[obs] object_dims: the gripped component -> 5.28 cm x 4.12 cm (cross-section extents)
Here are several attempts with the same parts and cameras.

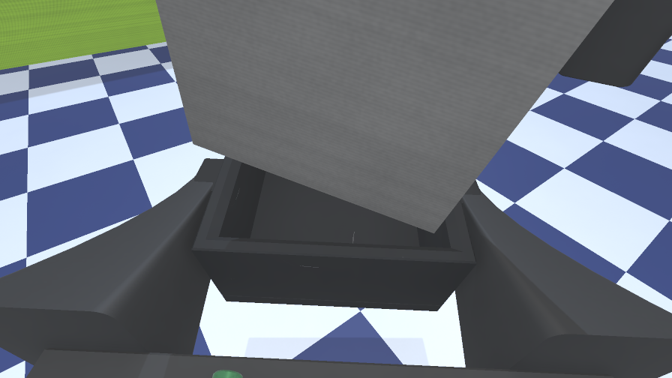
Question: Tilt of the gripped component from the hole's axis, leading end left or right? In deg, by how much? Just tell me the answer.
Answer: Left, 7.4 degrees
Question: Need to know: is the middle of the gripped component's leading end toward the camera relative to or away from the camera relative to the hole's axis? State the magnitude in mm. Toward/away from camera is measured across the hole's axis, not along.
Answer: 0 mm
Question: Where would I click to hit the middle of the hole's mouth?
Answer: [338, 168]
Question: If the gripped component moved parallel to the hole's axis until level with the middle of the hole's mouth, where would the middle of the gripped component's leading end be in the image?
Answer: [338, 169]
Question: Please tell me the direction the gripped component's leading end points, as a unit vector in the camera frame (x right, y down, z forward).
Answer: [-0.16, 0.62, 0.77]

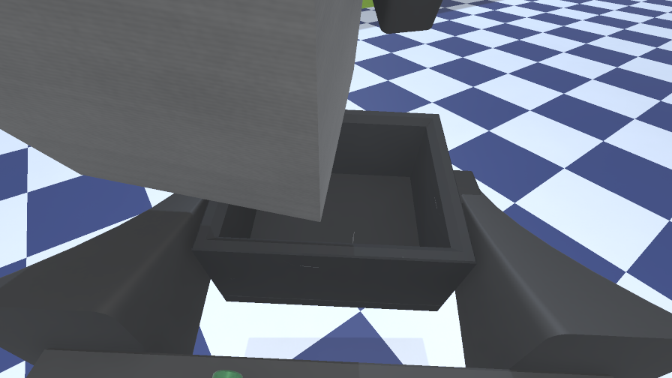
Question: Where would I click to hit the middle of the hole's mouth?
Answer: [338, 168]
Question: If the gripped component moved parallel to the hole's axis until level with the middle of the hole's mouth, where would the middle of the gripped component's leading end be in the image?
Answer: [243, 166]
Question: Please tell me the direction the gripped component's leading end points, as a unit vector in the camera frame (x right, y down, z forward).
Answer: [-0.04, 0.36, 0.93]

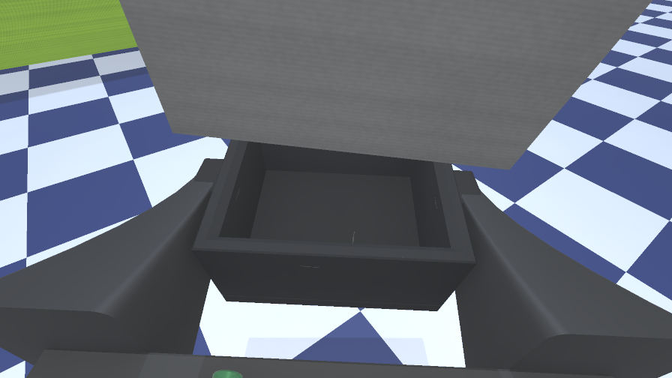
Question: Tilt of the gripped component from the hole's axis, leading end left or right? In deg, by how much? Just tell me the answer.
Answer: Left, 4.9 degrees
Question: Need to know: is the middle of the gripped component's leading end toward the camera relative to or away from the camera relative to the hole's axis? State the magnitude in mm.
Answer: Toward, 4 mm
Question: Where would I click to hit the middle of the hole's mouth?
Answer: [338, 168]
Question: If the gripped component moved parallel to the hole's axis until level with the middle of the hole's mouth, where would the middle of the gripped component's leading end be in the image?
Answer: [342, 180]
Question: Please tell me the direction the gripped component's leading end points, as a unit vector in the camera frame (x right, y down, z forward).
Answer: [-0.11, 0.59, 0.80]

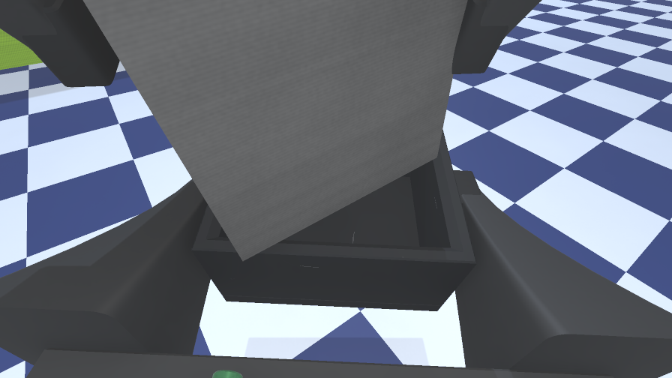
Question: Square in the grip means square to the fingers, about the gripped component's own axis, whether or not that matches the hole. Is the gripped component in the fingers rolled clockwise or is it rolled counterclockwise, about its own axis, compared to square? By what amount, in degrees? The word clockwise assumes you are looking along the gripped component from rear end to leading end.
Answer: Counterclockwise, 25.2 degrees
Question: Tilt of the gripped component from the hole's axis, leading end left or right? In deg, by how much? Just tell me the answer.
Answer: Right, 6.5 degrees
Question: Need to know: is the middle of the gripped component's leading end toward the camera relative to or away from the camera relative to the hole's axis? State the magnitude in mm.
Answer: Away, 1 mm
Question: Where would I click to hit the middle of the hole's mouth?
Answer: [338, 168]
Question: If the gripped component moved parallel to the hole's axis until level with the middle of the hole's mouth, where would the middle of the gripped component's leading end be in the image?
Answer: [309, 167]
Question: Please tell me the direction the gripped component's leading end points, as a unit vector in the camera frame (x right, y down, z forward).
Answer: [0.08, 0.67, 0.74]

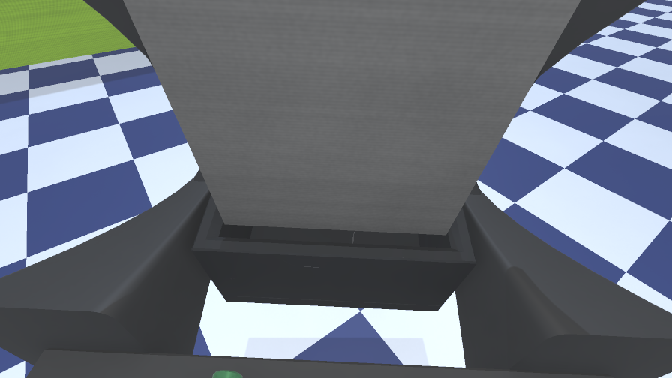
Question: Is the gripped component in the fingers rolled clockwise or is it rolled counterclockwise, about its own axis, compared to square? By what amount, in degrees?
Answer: 0.0 degrees
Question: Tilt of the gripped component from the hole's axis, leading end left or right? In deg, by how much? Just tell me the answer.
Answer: 0.0 degrees
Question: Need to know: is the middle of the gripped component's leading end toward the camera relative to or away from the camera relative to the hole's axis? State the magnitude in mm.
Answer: 0 mm
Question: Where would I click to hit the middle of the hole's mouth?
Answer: [338, 168]
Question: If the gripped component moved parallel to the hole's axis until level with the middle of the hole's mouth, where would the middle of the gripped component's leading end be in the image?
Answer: [338, 168]
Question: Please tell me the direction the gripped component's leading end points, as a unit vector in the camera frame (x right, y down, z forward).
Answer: [-0.03, 0.63, 0.78]

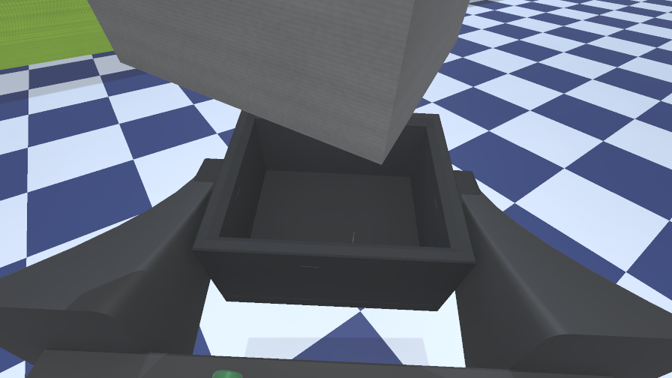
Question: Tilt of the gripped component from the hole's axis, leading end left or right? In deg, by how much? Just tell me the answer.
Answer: 0.0 degrees
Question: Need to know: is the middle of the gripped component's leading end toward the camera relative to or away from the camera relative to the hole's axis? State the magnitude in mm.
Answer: Away, 1 mm
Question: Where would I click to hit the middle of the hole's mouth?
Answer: [338, 168]
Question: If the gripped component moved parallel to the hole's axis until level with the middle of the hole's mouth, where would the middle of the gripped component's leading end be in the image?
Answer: [307, 165]
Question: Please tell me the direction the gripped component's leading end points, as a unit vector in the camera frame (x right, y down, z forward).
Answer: [-0.03, 0.63, 0.78]

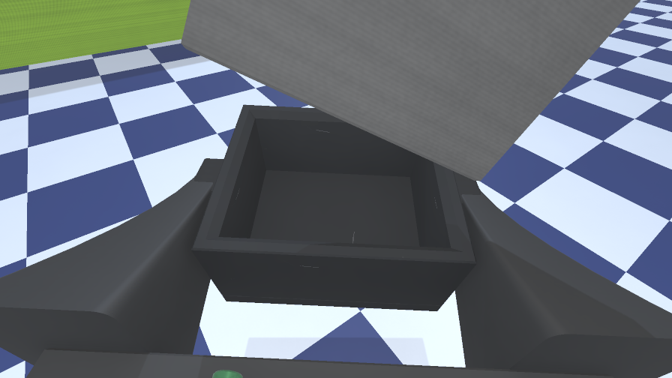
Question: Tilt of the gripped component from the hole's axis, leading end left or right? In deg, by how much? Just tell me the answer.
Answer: Left, 24.8 degrees
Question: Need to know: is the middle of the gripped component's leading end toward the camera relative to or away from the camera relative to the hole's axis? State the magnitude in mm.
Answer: Toward, 2 mm
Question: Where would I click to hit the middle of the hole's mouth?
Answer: [338, 168]
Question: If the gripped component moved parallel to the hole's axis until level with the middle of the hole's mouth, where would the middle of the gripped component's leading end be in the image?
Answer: [338, 172]
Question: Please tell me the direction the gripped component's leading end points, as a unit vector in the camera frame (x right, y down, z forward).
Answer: [-0.46, 0.75, 0.48]
